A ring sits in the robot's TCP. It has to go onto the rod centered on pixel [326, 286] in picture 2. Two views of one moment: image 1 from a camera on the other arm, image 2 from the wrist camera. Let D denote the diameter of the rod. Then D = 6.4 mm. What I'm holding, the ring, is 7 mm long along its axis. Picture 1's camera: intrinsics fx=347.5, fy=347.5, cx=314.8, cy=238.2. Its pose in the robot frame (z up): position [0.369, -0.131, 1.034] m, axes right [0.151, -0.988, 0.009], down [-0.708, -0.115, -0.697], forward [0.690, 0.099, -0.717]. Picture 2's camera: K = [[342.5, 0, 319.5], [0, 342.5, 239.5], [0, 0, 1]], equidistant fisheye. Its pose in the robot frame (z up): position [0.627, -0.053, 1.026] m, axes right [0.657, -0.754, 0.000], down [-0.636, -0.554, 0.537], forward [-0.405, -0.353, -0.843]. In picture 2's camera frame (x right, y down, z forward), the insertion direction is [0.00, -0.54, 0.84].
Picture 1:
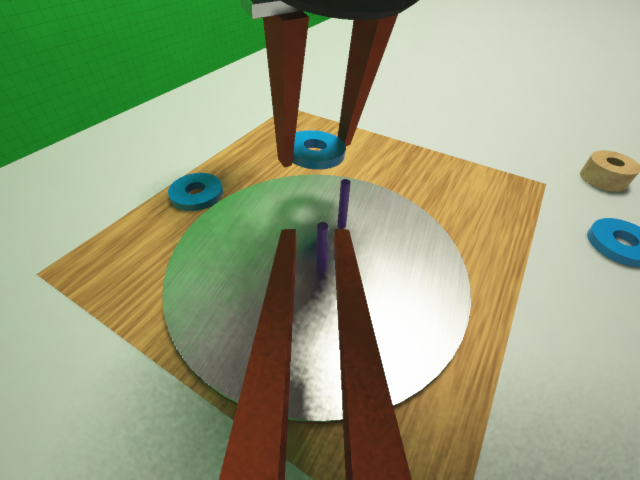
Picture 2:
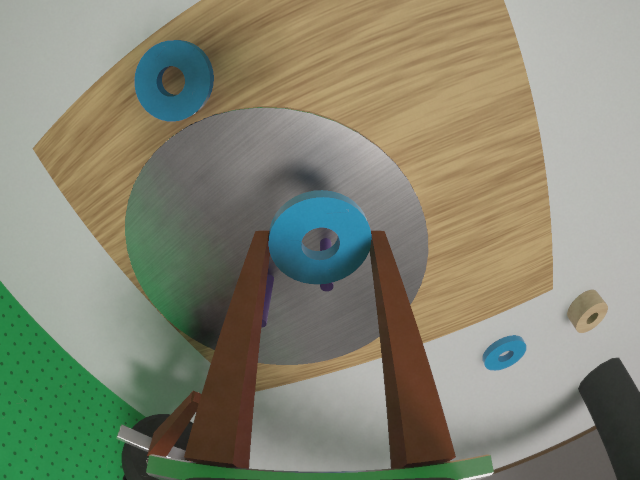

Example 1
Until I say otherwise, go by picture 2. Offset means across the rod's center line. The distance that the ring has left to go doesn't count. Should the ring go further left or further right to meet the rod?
right
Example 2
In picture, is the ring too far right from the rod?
No
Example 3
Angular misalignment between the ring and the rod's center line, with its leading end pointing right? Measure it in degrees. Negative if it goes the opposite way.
-5
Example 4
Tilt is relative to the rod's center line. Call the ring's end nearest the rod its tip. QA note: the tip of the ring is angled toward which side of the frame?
Left
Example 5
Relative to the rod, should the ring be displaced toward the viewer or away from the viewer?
Away from the viewer
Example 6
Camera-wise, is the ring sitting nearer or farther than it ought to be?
nearer
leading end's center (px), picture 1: (314, 153)
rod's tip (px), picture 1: (345, 182)
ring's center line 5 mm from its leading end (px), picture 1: (315, 146)
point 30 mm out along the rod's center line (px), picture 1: (349, 139)
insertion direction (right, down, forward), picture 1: [-0.01, 0.70, 0.72]
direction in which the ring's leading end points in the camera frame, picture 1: [-0.08, 0.73, 0.68]
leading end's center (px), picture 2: (319, 235)
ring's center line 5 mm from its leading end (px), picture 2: (320, 242)
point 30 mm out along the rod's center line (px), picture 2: (327, 333)
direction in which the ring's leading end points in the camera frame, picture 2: [-0.09, -0.54, 0.84]
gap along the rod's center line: 5 mm
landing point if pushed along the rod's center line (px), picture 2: (319, 229)
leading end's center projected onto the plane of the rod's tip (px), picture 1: (314, 159)
